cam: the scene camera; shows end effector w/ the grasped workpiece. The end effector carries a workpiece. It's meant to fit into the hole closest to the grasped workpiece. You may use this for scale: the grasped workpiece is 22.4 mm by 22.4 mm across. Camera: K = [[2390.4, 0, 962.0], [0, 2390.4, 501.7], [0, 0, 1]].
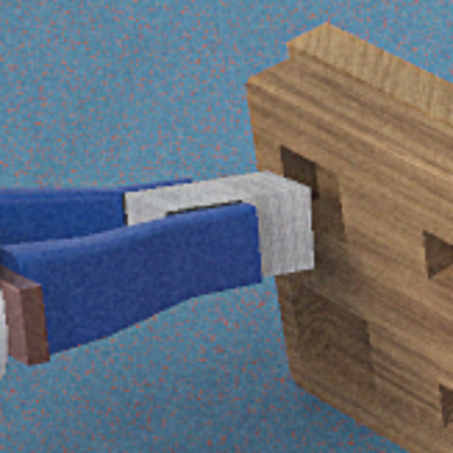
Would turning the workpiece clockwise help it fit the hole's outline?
Yes.
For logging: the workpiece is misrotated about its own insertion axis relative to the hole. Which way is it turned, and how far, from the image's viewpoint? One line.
counterclockwise 13.4 degrees
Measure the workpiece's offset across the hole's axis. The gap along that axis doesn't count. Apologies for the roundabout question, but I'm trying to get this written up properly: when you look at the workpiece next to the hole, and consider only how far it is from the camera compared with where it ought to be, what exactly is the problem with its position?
It's too far from the camera
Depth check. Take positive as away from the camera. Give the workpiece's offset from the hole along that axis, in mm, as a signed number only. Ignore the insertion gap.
+2
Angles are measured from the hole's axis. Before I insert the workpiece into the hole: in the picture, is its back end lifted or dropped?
Lifted
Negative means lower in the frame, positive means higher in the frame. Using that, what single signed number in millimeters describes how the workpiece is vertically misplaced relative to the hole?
-3 mm
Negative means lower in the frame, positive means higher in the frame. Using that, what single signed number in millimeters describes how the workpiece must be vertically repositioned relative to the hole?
+3 mm
